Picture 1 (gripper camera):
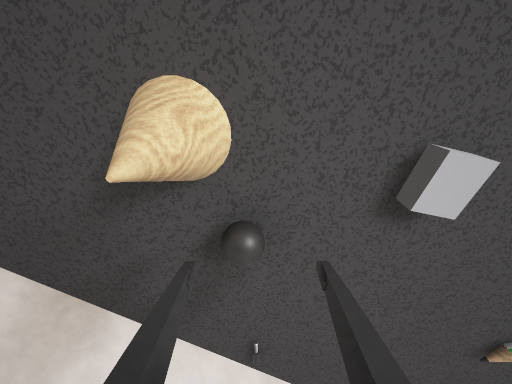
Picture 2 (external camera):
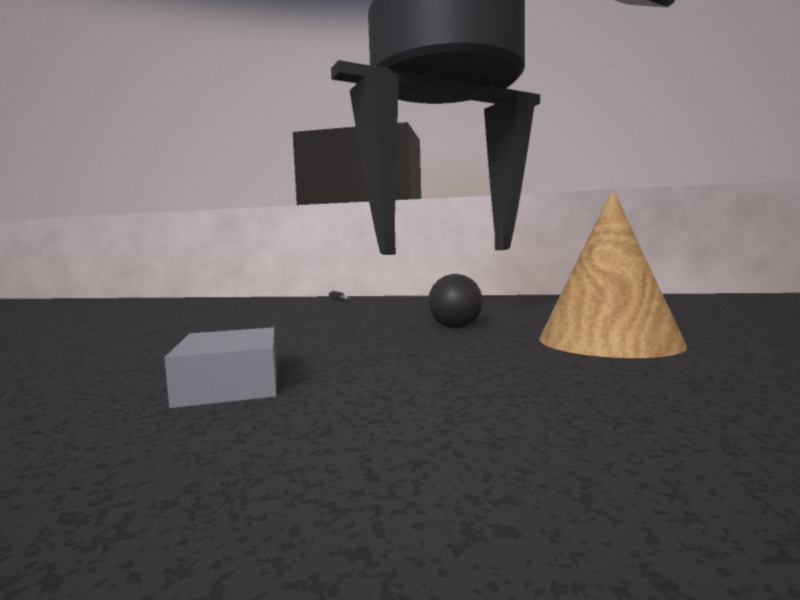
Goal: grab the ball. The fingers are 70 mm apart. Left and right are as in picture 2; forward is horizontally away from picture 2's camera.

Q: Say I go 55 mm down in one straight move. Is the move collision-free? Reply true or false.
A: false
